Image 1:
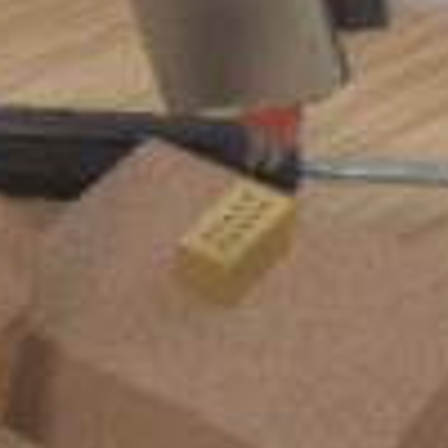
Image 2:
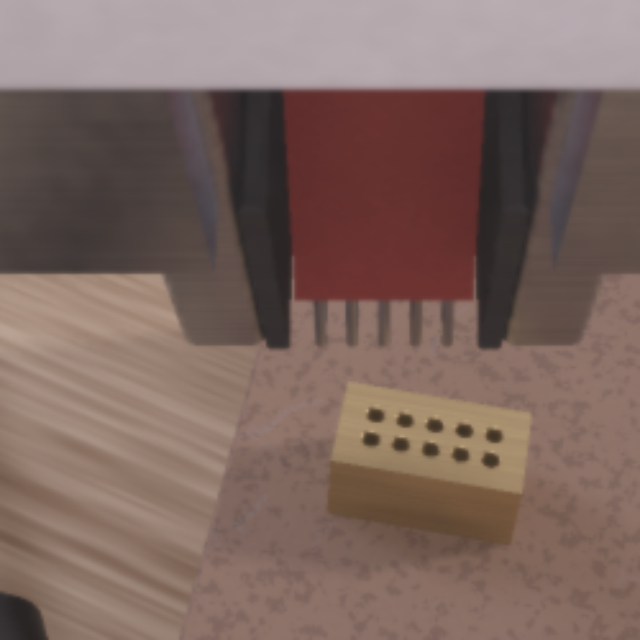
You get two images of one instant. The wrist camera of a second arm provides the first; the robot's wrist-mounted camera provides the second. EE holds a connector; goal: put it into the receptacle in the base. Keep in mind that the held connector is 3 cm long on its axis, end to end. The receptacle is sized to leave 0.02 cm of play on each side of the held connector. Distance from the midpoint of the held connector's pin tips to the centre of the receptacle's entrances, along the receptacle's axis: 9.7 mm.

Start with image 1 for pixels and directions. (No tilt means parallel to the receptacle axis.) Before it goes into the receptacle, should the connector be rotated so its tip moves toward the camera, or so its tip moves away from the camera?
It should be rotated so its tip moves away from the camera.

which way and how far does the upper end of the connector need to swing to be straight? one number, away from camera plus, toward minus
-4°

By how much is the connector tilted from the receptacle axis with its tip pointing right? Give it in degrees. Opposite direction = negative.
-2

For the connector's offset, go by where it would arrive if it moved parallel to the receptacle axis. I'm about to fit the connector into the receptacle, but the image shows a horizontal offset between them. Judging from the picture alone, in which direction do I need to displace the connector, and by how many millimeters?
Left, 5 mm.

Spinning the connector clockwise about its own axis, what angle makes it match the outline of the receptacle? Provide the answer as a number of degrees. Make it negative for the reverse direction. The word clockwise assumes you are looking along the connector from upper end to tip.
9

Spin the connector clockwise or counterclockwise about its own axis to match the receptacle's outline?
Clockwise
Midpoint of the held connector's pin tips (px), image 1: [275, 149]
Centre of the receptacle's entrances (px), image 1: [236, 220]
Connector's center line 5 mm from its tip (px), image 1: [278, 117]
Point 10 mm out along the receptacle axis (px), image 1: [239, 161]
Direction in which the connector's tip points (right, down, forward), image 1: [-0.08, 0.91, 0.41]
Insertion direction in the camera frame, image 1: [-0.04, 0.88, 0.47]
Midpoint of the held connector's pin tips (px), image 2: [383, 330]
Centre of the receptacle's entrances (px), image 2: [433, 436]
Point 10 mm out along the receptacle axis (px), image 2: [444, 362]
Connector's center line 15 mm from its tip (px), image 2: [383, 200]
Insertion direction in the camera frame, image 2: [-0.07, 0.70, 0.71]
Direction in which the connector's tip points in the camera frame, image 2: [0.00, 0.71, 0.70]
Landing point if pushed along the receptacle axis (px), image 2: [375, 402]
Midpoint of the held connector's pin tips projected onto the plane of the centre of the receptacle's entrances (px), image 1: [272, 206]

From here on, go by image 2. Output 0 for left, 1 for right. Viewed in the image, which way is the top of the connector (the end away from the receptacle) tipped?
0

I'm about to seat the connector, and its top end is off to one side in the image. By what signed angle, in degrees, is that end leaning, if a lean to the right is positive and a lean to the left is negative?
-4°

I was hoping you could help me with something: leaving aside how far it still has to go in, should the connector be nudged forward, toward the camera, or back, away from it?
forward

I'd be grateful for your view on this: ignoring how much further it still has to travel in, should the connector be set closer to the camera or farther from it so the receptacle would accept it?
closer
